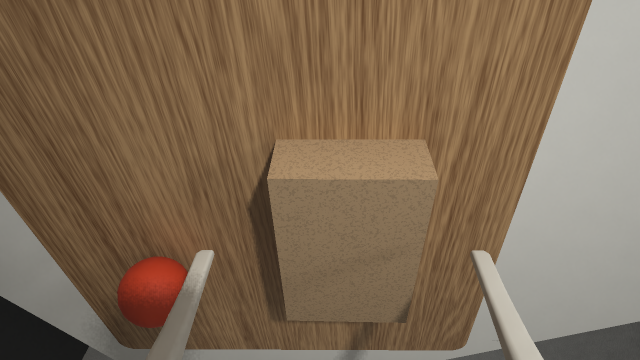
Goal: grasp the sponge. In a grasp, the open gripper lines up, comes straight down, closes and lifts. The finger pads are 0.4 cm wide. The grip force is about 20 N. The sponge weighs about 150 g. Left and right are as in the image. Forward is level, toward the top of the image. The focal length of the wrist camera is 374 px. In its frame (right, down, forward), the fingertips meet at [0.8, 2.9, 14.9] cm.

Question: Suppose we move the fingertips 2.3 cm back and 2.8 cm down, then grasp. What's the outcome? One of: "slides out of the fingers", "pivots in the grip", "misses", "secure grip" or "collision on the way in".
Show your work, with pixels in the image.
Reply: Open fingertips: [235, 239] and [441, 239]
Their height above the table: 1.3 cm
Way in: clear.
The fingers overlap it by 1.5 cm from their tips.
Width at the pads: 6.4 cm
Once gripped, the pads press on it head-on.
Weight: about 150 g
Center of mass: [347, 240], 0.2 cm horizontally from the middle of where it's gripped
The pads can hold that.
Answer: secure grip
